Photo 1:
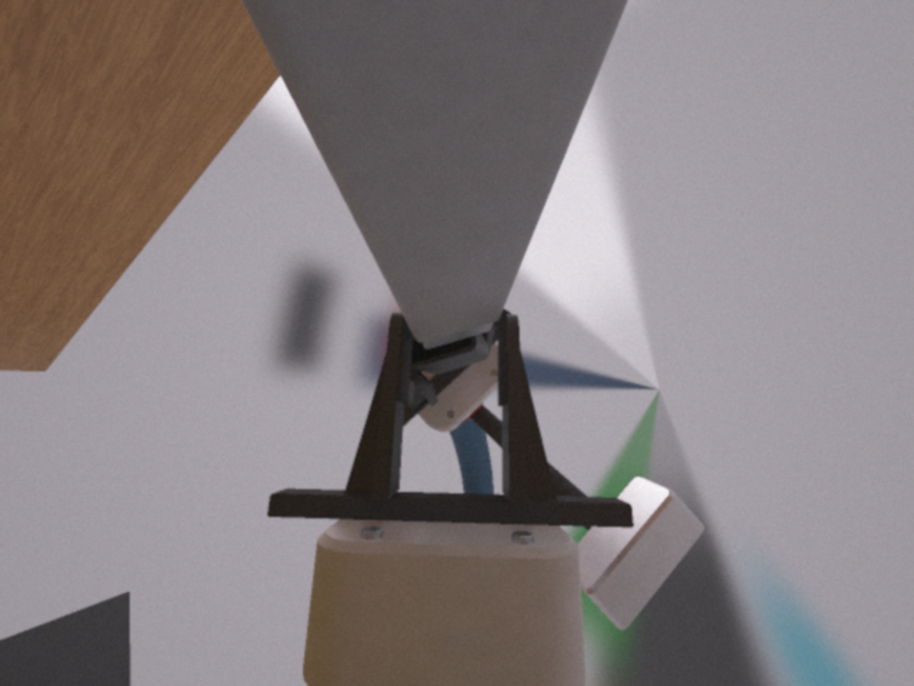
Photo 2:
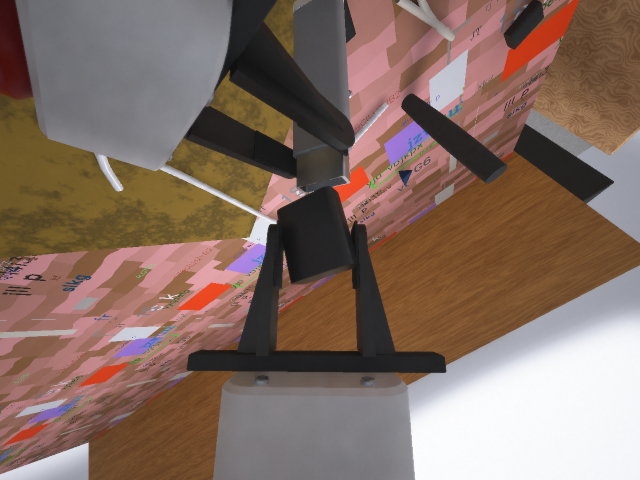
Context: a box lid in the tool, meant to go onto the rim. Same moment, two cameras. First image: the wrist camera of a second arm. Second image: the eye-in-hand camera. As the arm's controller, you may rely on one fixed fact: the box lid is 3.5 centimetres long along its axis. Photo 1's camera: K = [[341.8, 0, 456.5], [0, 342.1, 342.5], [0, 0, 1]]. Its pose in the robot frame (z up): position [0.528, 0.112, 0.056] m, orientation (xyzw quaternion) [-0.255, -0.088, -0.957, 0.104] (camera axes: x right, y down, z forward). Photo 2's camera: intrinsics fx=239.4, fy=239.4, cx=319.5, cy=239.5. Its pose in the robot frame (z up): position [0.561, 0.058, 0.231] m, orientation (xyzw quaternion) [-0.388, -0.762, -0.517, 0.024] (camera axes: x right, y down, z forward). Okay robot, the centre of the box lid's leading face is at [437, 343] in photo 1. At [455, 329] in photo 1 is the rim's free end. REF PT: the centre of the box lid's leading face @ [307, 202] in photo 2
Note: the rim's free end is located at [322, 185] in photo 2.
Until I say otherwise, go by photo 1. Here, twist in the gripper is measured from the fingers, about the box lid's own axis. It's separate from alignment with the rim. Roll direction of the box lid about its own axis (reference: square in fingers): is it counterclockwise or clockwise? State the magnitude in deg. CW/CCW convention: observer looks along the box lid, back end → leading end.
counterclockwise, 28 deg

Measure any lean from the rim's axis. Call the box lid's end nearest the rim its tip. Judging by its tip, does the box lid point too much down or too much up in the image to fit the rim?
down

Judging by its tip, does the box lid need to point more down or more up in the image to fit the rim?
up

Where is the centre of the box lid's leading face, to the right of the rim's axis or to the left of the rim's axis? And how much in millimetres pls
left, 6.8 mm

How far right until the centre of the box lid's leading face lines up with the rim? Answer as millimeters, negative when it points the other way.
6.8

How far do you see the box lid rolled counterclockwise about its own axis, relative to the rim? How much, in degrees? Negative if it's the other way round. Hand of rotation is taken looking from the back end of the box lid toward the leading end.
2

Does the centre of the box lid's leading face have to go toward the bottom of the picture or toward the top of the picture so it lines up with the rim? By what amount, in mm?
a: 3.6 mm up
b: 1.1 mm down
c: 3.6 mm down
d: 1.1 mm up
a

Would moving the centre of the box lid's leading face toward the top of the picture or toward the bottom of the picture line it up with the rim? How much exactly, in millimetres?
up, 3.6 mm

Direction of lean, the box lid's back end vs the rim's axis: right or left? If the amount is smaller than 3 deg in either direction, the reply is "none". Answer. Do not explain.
right
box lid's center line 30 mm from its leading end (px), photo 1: [455, 353]
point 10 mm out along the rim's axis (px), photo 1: [455, 336]
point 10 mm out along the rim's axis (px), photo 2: [323, 205]
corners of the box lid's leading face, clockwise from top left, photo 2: [273, 211], [328, 183], [340, 193], [289, 218]
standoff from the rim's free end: 7.5 mm
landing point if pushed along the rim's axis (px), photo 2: [306, 187]
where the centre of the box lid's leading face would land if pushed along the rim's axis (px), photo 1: [436, 339]

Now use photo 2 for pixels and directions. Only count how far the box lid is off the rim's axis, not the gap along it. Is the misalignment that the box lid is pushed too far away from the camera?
Yes

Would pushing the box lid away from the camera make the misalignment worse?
Yes
